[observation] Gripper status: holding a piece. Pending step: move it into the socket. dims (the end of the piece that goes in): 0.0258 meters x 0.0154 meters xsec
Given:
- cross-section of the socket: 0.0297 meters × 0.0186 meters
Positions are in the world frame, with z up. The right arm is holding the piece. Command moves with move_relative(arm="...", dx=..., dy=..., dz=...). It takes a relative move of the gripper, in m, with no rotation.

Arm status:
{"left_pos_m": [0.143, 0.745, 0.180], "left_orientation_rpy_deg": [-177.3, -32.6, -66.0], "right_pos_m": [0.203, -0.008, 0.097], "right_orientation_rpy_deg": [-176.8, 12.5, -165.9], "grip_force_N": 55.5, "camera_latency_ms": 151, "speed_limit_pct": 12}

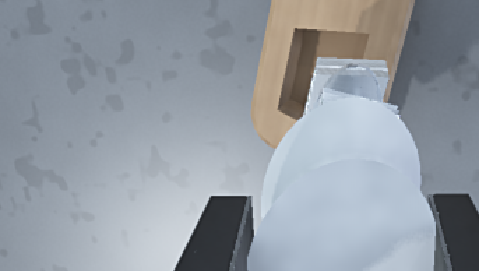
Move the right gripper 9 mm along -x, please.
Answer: move_relative(arm="right", dx=-0.009, dy=0.000, dz=0.000)
